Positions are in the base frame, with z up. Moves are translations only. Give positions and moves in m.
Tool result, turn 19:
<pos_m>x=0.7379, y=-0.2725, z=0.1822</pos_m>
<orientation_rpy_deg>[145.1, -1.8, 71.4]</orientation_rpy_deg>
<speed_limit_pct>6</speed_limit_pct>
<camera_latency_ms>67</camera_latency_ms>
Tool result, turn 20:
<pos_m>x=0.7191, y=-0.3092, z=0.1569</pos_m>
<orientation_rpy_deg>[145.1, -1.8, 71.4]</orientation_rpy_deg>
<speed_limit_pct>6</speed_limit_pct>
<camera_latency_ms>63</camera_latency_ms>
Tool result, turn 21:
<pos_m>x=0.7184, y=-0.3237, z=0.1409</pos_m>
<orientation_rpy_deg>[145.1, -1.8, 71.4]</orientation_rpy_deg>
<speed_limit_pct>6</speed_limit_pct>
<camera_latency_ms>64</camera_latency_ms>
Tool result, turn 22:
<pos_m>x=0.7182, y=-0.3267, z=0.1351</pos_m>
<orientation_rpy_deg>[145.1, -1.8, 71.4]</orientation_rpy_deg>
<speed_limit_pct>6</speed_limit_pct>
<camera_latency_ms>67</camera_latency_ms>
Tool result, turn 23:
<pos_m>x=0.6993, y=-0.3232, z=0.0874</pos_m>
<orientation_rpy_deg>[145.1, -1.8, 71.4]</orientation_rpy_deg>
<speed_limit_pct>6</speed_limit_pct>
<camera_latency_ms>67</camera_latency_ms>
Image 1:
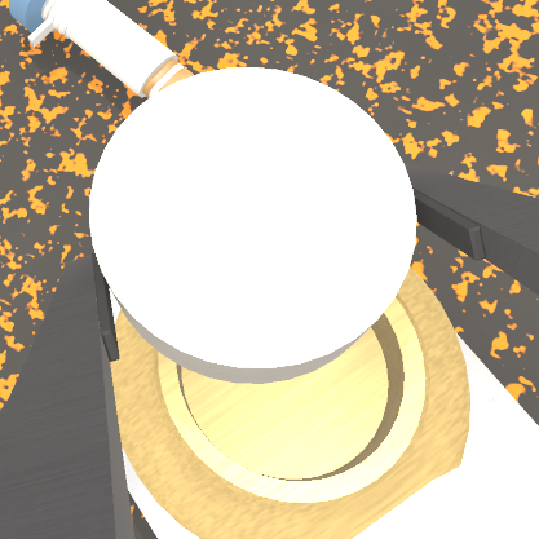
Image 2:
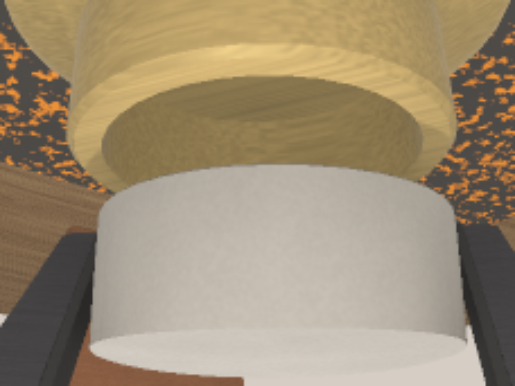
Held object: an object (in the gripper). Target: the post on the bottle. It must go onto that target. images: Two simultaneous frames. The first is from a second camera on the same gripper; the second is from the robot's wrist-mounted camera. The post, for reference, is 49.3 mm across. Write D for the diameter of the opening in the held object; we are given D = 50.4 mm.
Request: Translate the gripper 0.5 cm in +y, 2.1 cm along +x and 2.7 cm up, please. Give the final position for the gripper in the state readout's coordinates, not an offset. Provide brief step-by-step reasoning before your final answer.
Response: Now at x=0.6993, y=-0.3232, z=0.0874
Move by x=0.0210, y=0.0050, z=0.0270
x: 0.6993 + 0.0210 = 0.7203
y: -0.3232 + 0.0050 = -0.3182
z: 0.0874 + 0.0270 = 0.1144
Answer: x=0.7203, y=-0.3182, z=0.1144
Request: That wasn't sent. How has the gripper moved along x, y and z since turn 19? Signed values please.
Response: x=-0.0386, y=-0.0507, z=-0.0948
